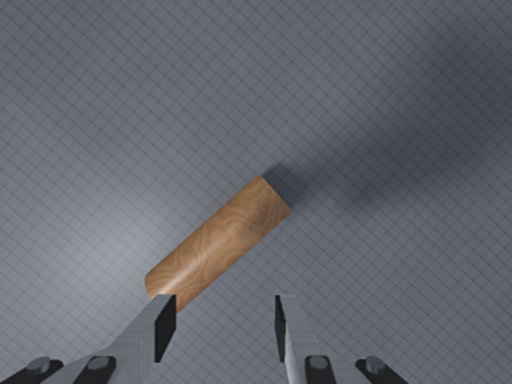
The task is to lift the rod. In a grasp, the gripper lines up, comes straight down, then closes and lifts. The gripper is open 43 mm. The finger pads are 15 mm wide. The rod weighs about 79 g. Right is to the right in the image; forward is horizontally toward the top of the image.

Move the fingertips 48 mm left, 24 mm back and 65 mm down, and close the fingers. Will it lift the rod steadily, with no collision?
No.

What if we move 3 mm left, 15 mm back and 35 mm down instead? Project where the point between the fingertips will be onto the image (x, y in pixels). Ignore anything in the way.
[227, 303]

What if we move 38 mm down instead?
[232, 276]

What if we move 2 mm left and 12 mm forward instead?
[220, 285]

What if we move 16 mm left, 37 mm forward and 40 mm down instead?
[205, 214]
